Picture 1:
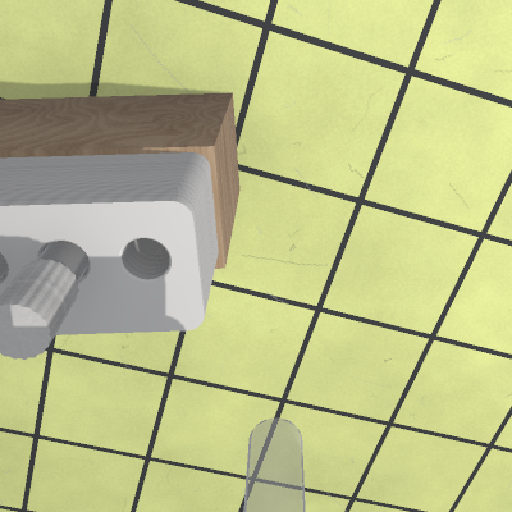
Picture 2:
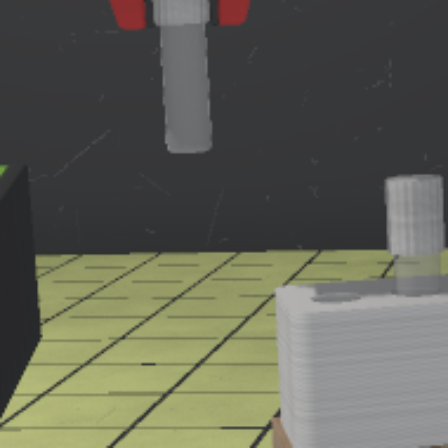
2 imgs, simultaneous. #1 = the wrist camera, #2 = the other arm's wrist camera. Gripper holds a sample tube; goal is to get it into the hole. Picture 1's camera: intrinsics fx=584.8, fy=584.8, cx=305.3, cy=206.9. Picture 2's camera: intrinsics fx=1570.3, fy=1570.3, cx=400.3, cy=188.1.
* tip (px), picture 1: (275, 436)
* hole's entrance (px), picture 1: (145, 260)
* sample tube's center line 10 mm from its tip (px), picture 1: (275, 483)
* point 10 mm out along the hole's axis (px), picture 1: (133, 287)
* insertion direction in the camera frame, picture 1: [-0.03, -0.42, 0.91]
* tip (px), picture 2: (189, 150)
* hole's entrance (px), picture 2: (336, 297)
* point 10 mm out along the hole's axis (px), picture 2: (334, 247)
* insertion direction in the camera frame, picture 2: [0.04, 0.99, 0.12]
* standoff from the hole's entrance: 29.2 mm
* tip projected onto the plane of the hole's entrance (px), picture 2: (197, 290)
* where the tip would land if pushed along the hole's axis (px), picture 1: (278, 332)

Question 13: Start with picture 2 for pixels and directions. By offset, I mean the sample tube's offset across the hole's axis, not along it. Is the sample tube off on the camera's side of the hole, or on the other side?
the other side

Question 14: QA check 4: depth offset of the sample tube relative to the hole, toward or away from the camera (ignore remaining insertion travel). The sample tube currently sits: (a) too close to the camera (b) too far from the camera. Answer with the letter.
b

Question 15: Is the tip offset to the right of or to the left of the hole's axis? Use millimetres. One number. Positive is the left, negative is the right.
28.0

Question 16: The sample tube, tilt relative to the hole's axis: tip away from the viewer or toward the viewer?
away
